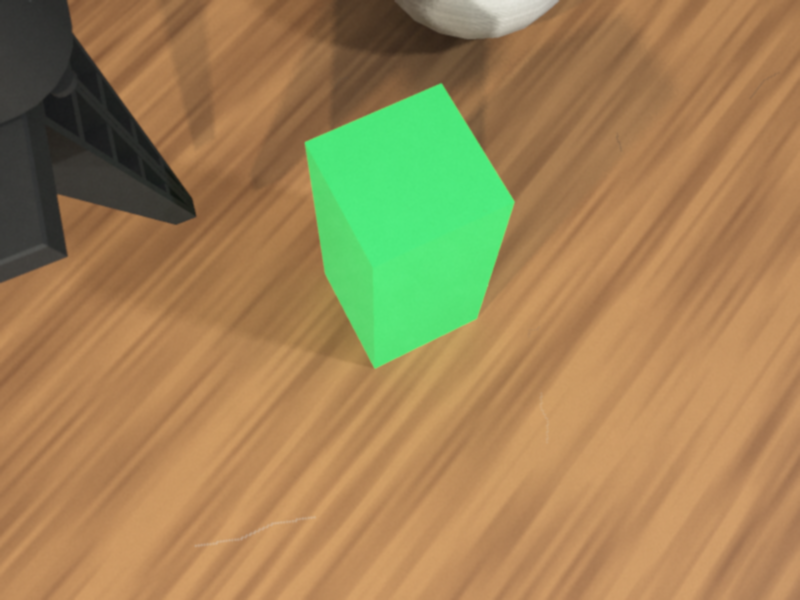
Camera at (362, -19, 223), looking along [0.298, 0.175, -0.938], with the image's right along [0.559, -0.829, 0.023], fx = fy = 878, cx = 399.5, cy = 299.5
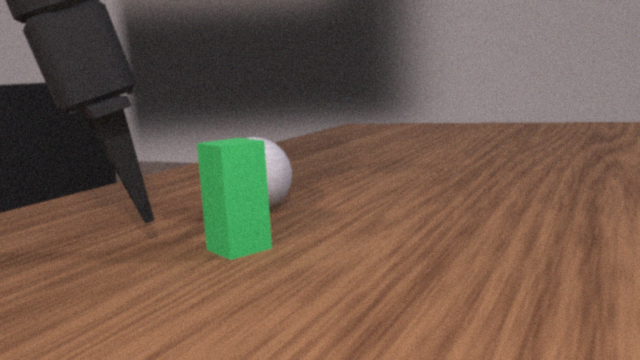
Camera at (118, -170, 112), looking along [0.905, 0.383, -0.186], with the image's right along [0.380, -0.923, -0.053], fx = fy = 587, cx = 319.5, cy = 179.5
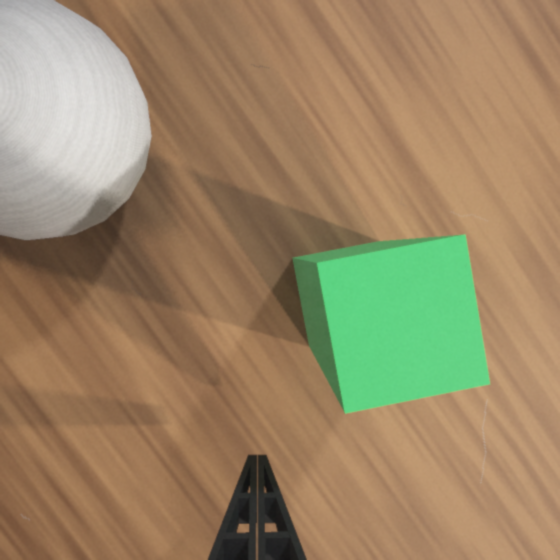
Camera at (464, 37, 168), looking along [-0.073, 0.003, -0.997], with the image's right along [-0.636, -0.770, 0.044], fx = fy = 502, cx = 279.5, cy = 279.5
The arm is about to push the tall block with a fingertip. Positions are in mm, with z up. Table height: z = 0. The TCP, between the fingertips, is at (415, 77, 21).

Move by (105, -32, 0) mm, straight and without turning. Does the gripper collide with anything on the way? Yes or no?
Yes
